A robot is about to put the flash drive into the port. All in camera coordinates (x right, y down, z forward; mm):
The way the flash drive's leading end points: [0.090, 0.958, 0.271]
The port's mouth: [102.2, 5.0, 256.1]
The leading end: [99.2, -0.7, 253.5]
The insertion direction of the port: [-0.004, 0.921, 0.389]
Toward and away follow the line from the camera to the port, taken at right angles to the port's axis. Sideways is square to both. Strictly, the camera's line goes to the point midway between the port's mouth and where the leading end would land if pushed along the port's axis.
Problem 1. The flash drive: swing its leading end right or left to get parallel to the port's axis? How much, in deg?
8 degrees left
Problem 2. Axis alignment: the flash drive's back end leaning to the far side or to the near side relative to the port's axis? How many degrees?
4 degrees to the far side
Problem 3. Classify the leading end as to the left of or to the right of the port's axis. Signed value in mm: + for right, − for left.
-2.8
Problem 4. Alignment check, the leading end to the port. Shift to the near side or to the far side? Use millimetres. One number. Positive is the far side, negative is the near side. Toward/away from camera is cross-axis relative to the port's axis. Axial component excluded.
1.3
